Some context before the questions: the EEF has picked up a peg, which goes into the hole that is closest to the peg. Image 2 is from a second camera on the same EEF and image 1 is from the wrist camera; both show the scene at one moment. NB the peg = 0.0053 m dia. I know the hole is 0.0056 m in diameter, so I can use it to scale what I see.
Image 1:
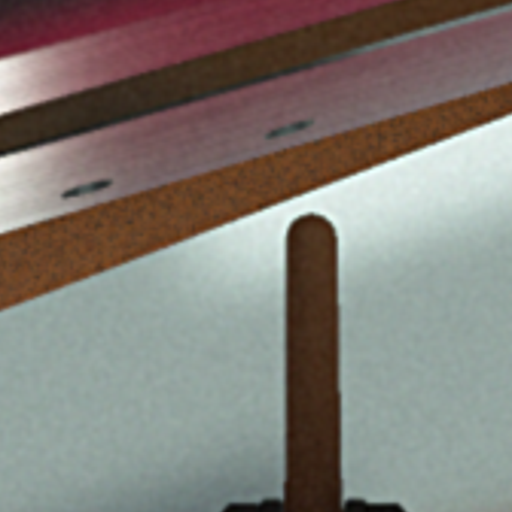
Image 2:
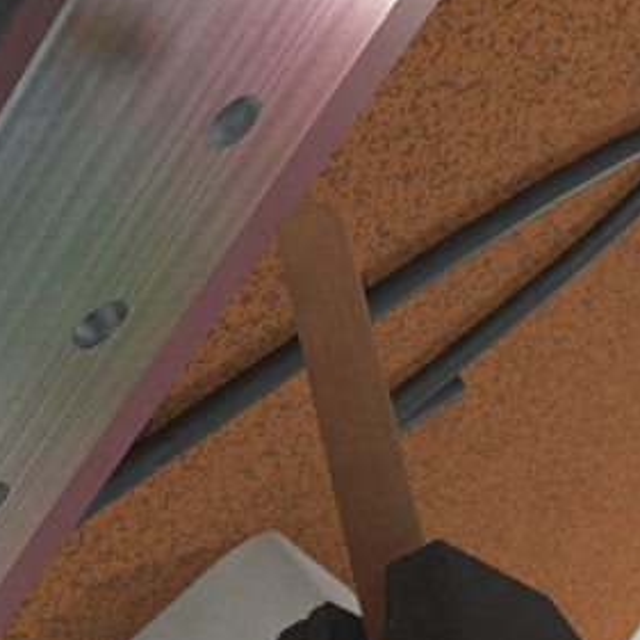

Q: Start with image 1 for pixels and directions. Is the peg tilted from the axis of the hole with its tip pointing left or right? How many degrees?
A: Right, 15 deg
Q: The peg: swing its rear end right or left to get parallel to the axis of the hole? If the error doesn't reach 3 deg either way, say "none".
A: Right
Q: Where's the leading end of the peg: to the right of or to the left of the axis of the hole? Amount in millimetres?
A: Left, 0.5 mm
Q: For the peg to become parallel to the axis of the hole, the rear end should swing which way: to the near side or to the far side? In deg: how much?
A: Far side, 23 deg
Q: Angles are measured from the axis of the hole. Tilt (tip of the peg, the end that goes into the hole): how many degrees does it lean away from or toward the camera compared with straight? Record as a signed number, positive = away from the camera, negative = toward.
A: 23°
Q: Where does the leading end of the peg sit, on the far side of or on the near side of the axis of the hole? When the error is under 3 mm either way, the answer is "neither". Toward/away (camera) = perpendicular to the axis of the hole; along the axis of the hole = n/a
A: neither
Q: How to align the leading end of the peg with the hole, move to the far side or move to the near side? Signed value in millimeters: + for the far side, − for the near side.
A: 0.0
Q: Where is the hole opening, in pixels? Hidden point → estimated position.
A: [289, 129]
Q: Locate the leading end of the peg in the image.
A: [311, 216]
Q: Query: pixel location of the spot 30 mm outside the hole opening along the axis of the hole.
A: [377, 407]
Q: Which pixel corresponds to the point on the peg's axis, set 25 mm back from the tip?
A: [312, 450]
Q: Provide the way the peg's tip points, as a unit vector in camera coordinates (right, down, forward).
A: [0.00, -0.90, 0.45]
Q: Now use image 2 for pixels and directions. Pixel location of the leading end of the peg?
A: [305, 206]
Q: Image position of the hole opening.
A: [233, 122]
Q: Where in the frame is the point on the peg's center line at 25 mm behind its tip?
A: [377, 509]
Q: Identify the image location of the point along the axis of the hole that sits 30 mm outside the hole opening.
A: [492, 393]
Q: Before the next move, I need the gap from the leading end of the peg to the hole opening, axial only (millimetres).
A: 9.3 mm
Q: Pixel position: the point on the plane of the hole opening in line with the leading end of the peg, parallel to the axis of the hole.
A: [230, 127]
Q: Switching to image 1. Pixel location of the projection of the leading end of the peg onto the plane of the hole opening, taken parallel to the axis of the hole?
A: [284, 131]
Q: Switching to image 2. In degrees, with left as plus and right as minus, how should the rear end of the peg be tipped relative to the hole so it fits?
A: -25°
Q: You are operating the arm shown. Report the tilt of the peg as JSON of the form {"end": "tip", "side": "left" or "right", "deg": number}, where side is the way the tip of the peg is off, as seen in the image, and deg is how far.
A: {"end": "tip", "side": "right", "deg": 25}
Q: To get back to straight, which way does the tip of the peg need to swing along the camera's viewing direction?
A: Toward the camera
